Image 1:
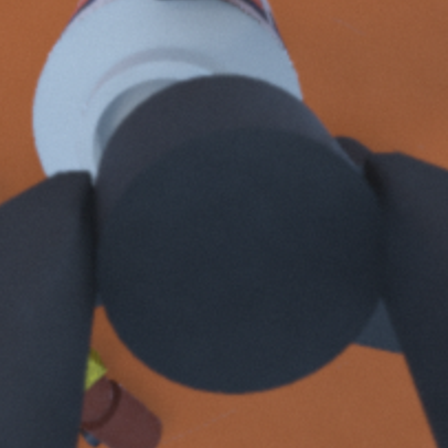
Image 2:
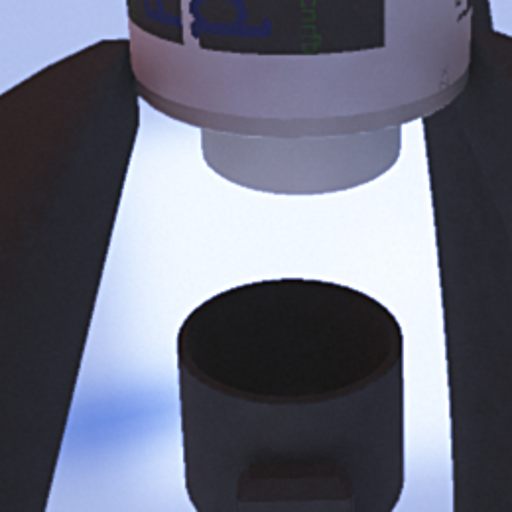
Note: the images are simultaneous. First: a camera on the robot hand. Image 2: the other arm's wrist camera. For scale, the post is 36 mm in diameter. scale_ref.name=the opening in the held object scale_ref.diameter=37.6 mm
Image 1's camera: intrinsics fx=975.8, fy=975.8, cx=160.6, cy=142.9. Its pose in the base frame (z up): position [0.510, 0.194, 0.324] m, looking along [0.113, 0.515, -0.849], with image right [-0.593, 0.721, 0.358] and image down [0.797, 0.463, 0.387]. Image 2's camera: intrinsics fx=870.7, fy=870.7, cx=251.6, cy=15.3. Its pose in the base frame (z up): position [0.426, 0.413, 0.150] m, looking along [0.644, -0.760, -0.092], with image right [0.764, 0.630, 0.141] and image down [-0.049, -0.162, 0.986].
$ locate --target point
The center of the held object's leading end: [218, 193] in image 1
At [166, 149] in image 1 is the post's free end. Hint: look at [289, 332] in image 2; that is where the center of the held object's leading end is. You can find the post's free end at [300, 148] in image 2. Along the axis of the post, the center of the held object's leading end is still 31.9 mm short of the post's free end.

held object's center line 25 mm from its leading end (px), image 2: [293, 453]
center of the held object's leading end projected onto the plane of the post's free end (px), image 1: [213, 132]
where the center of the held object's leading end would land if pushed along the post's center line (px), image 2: [284, 174]
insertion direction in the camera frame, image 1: [0.03, -0.33, 0.94]
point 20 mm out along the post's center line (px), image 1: [163, 187]
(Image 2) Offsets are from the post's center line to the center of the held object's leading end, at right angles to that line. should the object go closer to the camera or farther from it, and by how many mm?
farther from the camera, 10 mm
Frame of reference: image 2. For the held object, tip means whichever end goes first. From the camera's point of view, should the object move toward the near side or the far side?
Toward the far side.
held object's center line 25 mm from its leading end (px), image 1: [241, 259]
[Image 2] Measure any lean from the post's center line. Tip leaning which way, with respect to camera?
Away from the camera.
